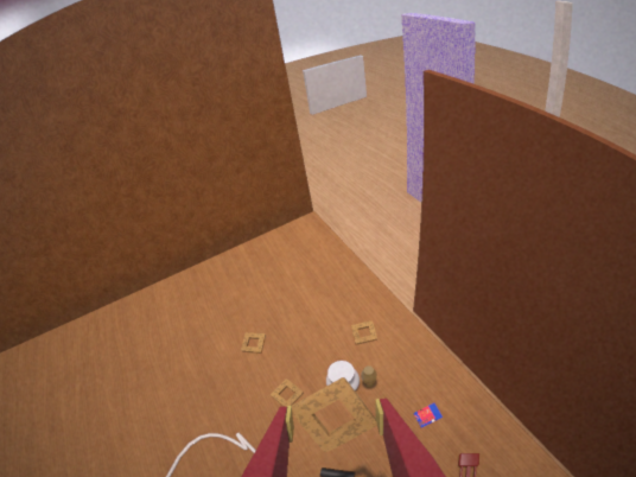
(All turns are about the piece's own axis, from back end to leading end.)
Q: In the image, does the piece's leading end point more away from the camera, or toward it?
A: away
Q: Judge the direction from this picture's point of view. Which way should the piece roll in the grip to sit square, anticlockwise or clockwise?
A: clockwise
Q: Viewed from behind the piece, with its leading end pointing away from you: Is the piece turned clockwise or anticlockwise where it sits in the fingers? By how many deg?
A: anticlockwise, 29°
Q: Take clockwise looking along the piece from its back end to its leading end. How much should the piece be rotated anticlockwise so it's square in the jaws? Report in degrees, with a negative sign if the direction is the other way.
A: -29
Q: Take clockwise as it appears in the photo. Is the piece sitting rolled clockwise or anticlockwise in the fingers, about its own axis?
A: anticlockwise
